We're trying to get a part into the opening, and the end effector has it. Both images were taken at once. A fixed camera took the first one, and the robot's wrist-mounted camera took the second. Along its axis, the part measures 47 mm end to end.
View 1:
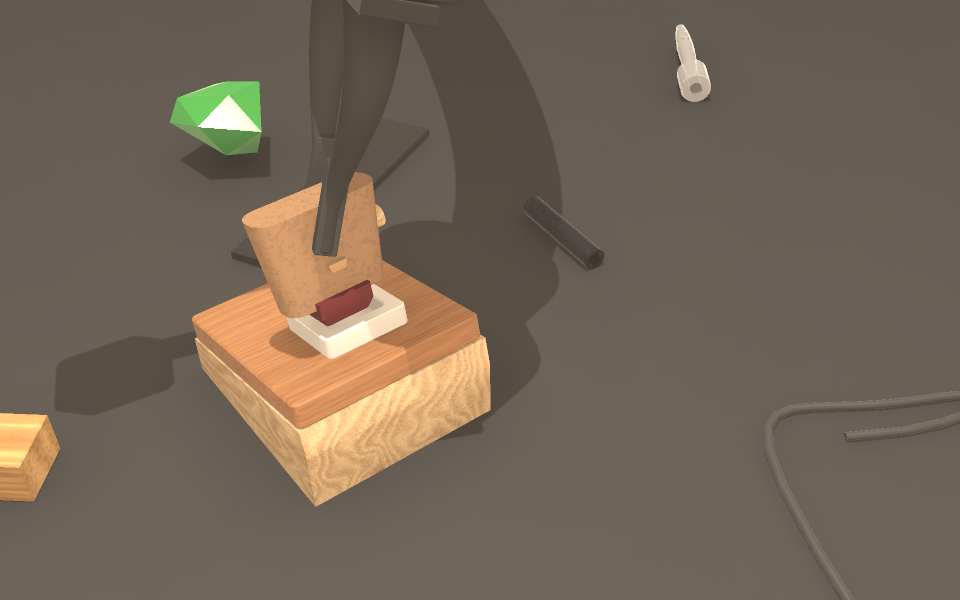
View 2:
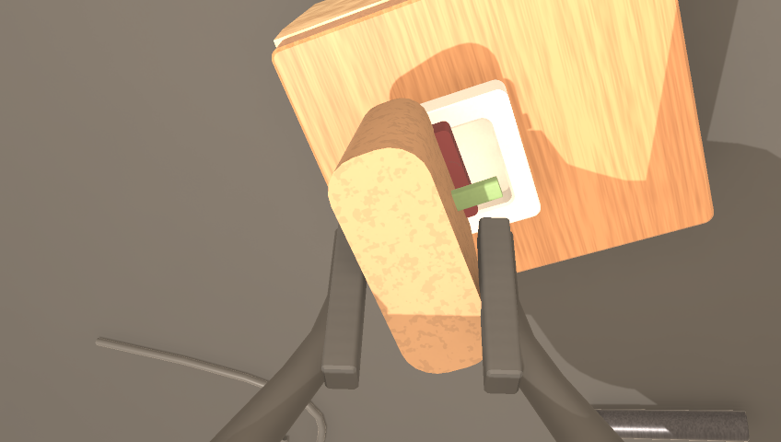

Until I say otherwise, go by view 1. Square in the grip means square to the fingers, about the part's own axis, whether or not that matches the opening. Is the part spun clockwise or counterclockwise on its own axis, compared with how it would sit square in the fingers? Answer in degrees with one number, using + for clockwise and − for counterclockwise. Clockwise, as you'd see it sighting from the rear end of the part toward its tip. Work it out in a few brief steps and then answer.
Across its tip, its midline runs from (315,318) to (357,298)
Square in the fingers, that would run from (312,315) to (360,302)
So it's rolled about 21° counterclockwise
Answer: -21
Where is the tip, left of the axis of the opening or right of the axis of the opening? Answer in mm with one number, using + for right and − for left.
-2.9
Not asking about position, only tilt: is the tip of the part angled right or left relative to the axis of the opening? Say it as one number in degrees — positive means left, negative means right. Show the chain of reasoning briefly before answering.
Tip at (336,308)
30 mm back along its center line: (318,239)
If it were straight, that would be at (319,240)
The difference has a component of 0.6 px left
At about 2.7 px/mm, that's 0.6 / 2.7 = 0.2 mm
Its rear end leans asin(0.2 / 30) = 0° that way
Answer: 0
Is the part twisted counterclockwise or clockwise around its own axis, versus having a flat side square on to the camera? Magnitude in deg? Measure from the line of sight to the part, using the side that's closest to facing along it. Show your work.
Across its tip, its midline runs from (315,318) to (357,298)
Square to the camera, that would run from (312,314) to (360,302)
So it's rolled about 24° counterclockwise
Answer: 24 degrees counterclockwise
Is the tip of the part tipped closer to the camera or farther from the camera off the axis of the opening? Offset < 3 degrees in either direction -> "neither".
neither
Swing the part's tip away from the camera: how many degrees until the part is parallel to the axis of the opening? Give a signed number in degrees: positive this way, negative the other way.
1
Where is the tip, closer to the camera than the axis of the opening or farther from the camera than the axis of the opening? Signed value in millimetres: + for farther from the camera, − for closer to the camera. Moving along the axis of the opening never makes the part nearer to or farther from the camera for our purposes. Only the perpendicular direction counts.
-9.6
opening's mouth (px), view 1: (343,306)
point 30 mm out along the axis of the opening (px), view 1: (327,239)
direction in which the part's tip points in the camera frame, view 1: [0.16, 0.86, 0.48]
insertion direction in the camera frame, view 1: [0.15, 0.86, 0.49]
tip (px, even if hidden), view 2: (418,169)
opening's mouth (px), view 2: (455,174)
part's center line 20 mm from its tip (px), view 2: (417,206)
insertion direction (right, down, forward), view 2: [0.06, -0.48, 0.88]
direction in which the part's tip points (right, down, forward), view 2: [0.05, -0.47, 0.88]
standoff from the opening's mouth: 4.8 mm
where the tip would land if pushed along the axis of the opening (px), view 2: (419,162)
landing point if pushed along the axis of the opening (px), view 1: (339,319)
